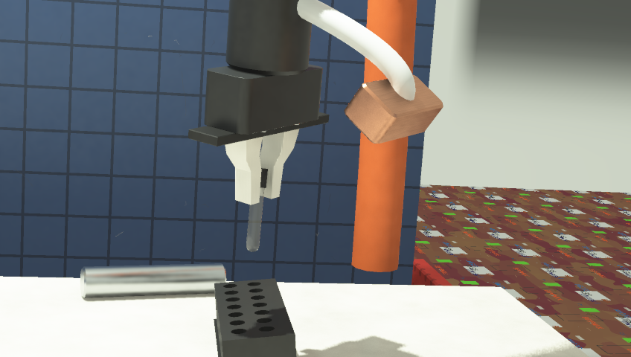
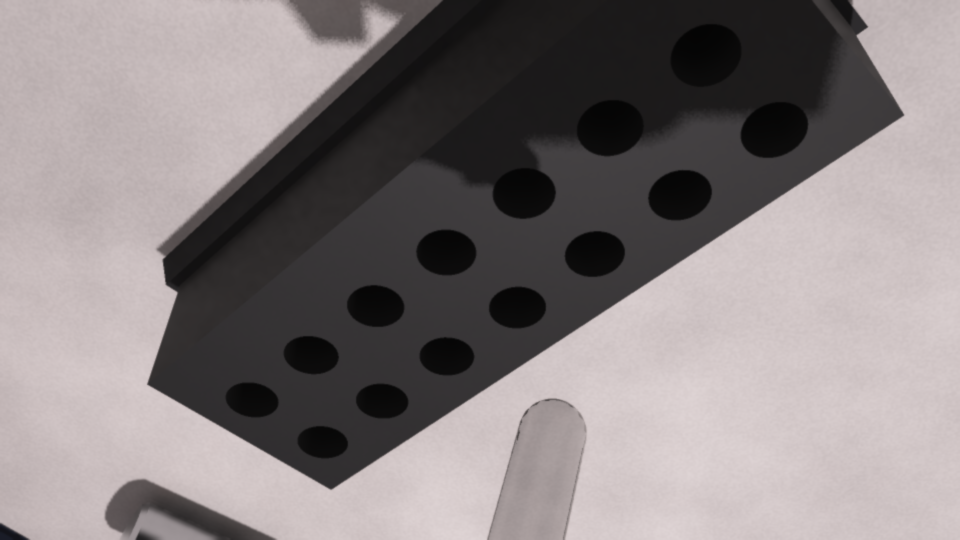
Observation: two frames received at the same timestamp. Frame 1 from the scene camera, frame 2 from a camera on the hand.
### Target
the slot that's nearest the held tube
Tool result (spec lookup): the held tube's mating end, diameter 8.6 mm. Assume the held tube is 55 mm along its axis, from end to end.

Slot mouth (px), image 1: (261, 312)
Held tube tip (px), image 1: (252, 251)
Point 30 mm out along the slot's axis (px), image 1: (259, 268)
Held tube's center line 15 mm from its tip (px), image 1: (254, 228)
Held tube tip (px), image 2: (558, 407)
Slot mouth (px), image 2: (524, 193)
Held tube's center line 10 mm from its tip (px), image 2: (543, 469)
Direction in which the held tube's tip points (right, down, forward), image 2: [0.25, -0.65, 0.72]
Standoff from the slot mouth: 41.9 mm
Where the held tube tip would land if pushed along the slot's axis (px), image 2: (541, 209)
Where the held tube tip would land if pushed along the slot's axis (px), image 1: (255, 312)

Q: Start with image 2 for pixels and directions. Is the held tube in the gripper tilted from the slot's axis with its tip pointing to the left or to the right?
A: Right

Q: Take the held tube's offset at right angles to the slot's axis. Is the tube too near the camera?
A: No

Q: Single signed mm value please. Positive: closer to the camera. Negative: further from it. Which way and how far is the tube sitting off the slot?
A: -3.3

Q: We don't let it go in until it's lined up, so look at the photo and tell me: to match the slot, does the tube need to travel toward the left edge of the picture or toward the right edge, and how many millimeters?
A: Toward the left edge, 2.6 mm

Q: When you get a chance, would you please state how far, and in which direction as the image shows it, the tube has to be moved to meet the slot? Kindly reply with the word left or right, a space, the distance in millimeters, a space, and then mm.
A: left 2.6 mm
